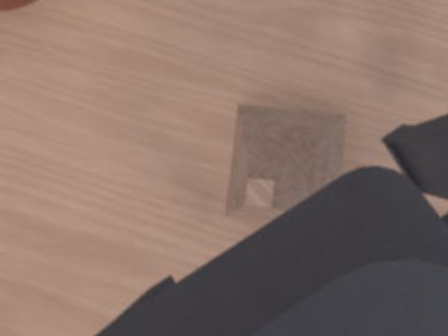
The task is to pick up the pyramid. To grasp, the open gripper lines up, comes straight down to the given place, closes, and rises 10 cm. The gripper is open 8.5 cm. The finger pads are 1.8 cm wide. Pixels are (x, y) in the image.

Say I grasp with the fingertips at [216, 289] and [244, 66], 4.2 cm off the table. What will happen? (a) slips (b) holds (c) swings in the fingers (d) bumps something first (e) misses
b
